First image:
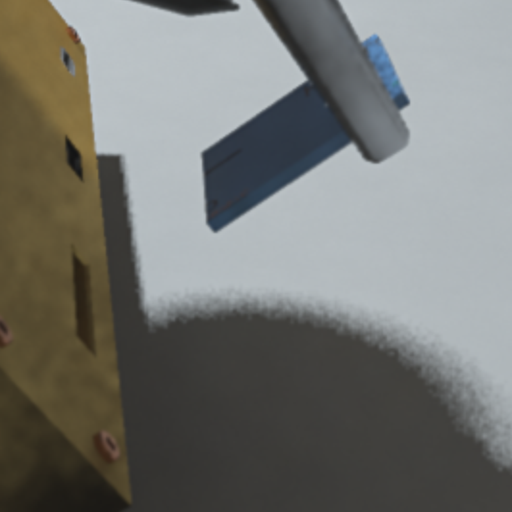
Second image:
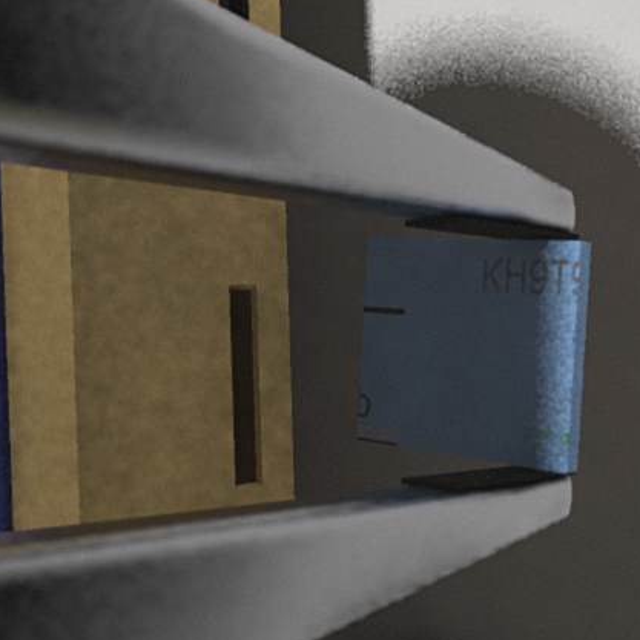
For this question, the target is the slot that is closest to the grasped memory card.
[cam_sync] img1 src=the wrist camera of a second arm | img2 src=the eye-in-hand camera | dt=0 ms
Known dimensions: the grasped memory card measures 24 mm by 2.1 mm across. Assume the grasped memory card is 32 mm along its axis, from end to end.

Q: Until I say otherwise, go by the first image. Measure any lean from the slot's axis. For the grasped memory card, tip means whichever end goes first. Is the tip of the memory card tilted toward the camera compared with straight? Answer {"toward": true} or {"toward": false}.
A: {"toward": false}

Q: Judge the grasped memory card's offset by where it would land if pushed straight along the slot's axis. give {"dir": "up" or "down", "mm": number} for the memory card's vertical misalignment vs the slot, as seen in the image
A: {"dir": "up", "mm": 3.0}

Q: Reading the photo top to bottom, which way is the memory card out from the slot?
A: Toward the top

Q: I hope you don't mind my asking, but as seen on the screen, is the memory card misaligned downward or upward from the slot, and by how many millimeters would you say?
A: Upward, 3.0 mm

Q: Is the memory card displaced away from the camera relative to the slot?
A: Yes
